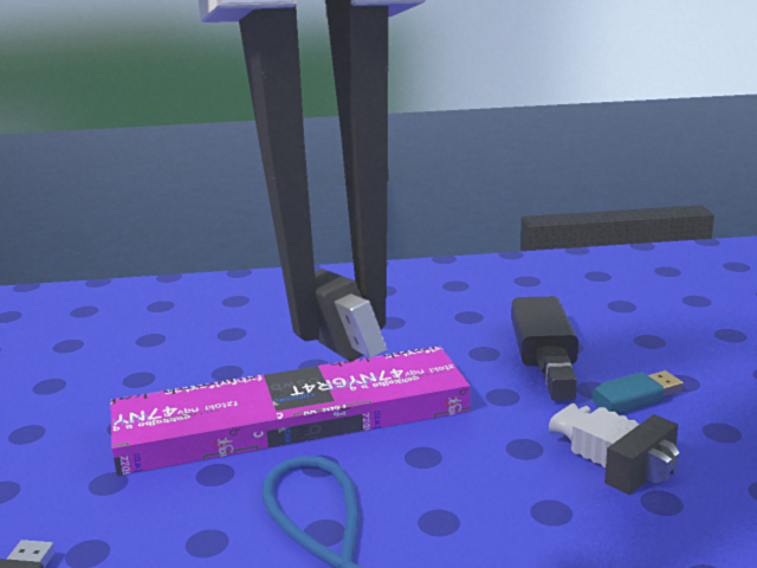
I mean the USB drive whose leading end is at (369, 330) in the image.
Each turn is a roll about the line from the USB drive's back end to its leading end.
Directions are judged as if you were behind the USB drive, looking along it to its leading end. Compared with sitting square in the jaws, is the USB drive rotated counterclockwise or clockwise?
Clockwise
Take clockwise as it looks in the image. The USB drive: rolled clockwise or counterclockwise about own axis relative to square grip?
Counterclockwise
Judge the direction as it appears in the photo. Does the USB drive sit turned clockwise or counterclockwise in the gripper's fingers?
Counterclockwise
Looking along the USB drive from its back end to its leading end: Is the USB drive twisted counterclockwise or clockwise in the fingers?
Clockwise
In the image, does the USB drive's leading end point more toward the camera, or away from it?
Toward
